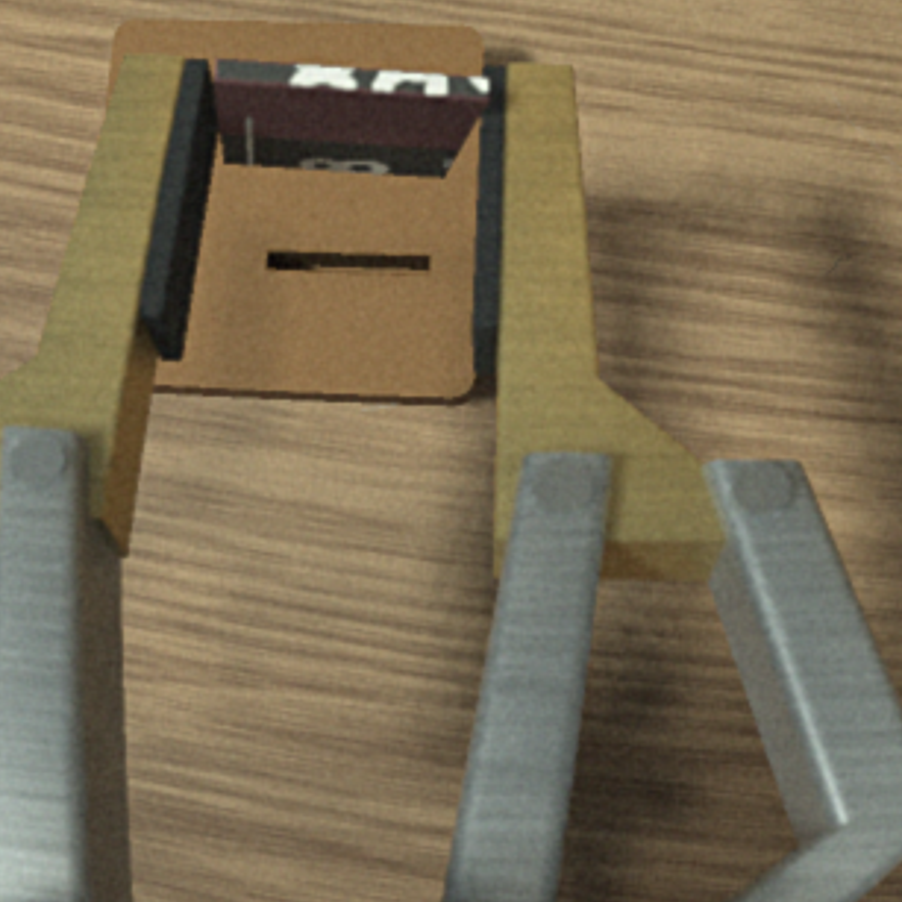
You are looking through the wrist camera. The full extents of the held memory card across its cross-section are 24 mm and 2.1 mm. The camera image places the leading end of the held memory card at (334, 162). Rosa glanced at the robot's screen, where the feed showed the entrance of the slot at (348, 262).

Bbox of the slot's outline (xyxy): [266, 250, 430, 274]
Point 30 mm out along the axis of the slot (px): (324, 221)
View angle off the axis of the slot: 11.8°
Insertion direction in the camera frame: [-0.02, 0.27, 0.96]
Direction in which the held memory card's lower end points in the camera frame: [-0.17, 0.26, 0.95]
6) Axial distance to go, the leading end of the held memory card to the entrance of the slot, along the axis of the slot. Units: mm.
Hard to tell from nearly end-on: about 48 to 71 mm. A look from the side would help.
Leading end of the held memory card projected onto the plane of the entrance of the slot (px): (380, 263)
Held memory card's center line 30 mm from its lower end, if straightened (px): (297, 78)
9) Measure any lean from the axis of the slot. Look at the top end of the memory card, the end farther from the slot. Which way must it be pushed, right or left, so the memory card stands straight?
Left
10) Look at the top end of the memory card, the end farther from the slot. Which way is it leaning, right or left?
Right
